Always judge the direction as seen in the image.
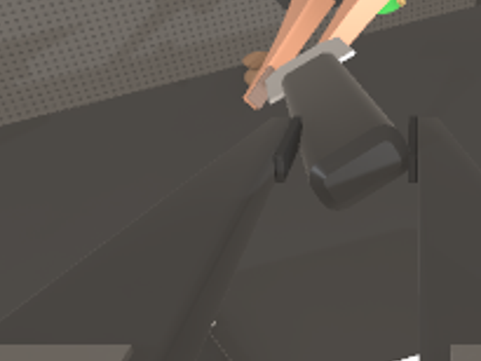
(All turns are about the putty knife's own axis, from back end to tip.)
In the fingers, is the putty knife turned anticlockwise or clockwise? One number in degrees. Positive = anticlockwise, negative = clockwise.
29
